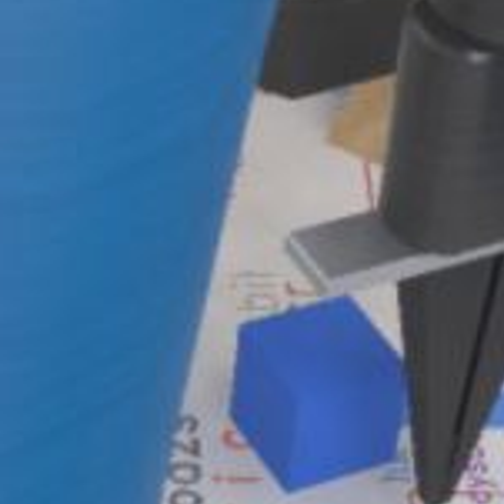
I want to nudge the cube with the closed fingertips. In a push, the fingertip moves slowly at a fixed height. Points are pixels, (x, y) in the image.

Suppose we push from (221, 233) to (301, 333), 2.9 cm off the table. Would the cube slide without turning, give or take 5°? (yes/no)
yes
